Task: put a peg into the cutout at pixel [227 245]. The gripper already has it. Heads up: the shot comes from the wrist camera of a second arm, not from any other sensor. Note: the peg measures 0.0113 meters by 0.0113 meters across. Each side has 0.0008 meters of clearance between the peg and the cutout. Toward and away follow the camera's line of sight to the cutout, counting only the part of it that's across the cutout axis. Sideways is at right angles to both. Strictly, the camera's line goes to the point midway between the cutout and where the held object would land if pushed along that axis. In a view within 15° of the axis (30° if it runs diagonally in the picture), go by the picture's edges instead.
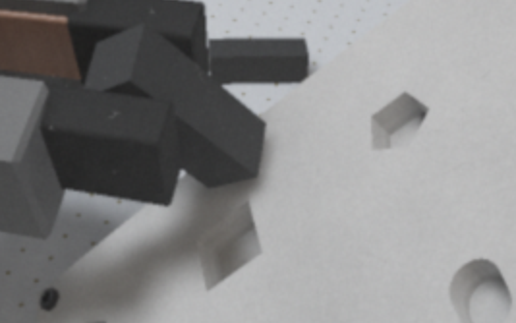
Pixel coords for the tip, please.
x=237, y=155

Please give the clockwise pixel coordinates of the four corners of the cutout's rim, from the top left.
x=196, y=239, x=248, y=200, x=262, y=252, x=206, y=292

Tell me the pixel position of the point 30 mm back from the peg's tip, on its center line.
x=123, y=69

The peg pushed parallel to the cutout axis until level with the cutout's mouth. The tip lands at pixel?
x=249, y=164

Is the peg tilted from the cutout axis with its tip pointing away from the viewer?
Yes

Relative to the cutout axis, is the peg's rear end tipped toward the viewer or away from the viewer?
Toward

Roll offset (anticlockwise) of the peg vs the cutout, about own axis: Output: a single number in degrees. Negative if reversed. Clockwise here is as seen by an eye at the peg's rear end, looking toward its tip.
-27

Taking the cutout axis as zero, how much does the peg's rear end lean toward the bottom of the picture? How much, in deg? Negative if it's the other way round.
0

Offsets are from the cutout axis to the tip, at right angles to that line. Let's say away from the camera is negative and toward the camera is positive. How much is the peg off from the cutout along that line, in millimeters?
-9.0 mm

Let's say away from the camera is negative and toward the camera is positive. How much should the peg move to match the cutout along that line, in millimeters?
+9.0 mm
